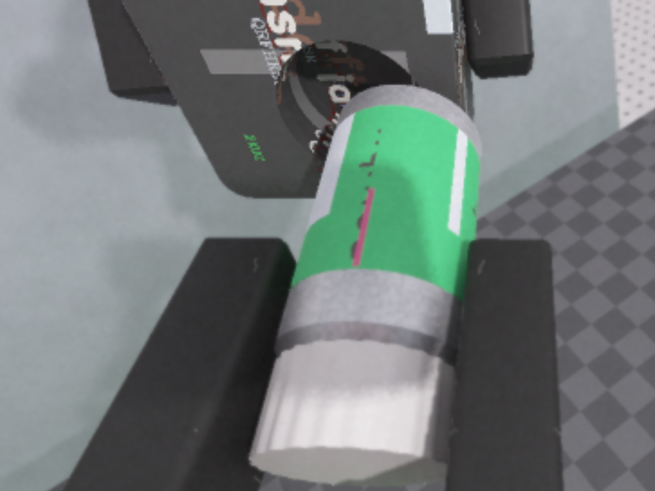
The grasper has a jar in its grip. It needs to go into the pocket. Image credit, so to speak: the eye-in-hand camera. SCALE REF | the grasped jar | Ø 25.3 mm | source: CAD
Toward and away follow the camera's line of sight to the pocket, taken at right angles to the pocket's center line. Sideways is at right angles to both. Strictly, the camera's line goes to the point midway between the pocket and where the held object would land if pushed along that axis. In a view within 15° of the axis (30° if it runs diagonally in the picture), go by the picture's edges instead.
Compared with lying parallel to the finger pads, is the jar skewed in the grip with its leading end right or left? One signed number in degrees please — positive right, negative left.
0
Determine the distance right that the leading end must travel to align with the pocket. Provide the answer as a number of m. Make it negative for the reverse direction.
-0.0103
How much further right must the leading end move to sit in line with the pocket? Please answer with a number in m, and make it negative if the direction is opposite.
-0.0103
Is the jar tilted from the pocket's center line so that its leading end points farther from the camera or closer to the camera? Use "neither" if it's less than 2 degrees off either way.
Closer
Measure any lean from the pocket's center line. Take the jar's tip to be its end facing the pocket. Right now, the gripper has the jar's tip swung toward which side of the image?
Left
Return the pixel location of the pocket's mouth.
(355, 115)
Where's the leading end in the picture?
(411, 135)
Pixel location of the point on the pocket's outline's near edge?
(372, 48)
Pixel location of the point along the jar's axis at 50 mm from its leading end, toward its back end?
(366, 406)
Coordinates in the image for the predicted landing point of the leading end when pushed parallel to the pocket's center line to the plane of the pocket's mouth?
(414, 126)
